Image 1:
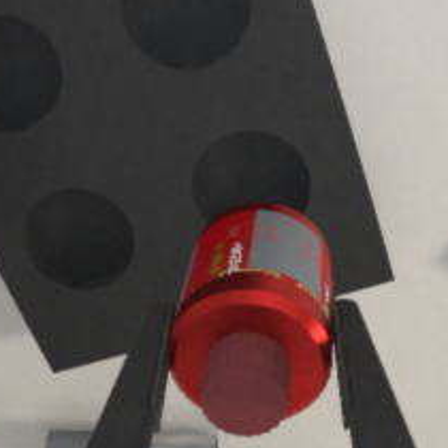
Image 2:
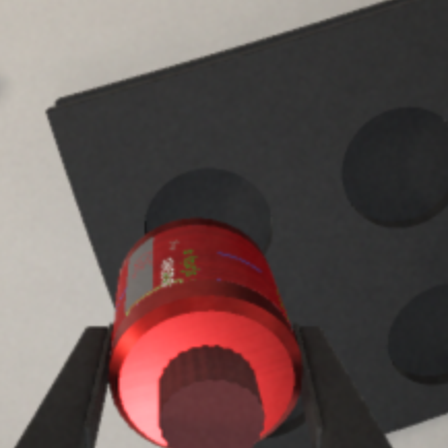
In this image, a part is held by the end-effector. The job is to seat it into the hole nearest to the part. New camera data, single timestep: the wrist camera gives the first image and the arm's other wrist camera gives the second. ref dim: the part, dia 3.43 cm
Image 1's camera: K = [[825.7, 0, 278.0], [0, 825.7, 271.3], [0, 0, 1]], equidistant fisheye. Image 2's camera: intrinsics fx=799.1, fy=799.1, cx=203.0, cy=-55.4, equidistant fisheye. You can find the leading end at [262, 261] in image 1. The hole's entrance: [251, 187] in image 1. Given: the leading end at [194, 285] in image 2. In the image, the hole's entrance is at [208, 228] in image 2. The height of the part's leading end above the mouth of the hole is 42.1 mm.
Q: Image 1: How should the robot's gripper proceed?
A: Swing the part's tail end 3° right, pivoting on its leading end. Shift the part 3.5 mm left and 1.7 mm closer to the camera. Then slide it straight in.
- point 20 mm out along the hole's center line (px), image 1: [249, 216]
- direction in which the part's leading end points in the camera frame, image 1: [0.04, -0.49, 0.87]
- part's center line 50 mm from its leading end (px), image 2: [209, 401]
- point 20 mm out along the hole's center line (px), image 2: [209, 256]
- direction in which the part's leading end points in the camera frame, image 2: [-0.06, 0.00, 1.00]
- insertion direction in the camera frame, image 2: [0.00, 0.00, 1.00]
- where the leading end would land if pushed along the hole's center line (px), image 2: [196, 222]
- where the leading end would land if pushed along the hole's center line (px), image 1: [262, 192]
